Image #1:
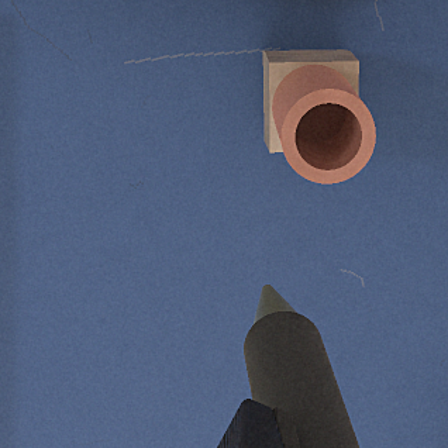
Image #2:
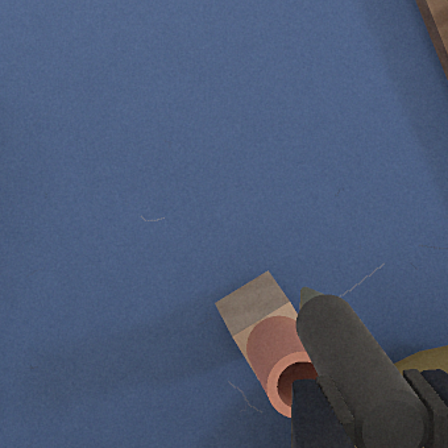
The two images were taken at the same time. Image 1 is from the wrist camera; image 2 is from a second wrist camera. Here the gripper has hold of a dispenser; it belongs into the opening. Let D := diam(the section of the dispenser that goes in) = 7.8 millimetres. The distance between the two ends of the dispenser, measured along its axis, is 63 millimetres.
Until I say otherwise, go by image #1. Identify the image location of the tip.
[267, 290]

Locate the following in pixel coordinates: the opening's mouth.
[328, 137]

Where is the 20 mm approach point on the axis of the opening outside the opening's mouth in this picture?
[344, 170]

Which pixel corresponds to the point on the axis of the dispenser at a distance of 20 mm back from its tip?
[283, 348]

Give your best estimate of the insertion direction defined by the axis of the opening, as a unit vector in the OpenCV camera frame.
[-0.05, -0.37, 0.93]

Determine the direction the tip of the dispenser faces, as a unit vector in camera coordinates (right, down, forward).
[-0.09, -0.40, 0.91]

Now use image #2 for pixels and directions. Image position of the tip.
[305, 291]

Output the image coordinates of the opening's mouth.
[301, 385]

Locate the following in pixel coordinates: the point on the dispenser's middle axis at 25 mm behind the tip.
[332, 333]

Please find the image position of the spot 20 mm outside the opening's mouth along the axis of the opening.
[326, 426]

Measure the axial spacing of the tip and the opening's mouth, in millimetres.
9

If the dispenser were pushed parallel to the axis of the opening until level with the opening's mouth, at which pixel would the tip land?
[294, 277]

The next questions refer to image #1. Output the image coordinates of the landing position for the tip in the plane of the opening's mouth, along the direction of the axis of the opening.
[264, 268]

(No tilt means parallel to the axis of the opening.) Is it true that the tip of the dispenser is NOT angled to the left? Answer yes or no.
no

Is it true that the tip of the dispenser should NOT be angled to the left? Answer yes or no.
yes

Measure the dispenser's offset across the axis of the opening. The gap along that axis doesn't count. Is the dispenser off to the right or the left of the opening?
It's off to the left.

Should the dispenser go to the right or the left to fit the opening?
It should go to the right.

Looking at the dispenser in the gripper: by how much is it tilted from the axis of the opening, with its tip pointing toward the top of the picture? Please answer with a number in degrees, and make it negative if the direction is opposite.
2

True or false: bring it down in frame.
False

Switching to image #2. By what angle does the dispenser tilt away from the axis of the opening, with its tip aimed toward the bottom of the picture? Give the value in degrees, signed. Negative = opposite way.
1

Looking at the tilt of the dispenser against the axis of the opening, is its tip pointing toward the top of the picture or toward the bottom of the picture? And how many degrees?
1 degree down
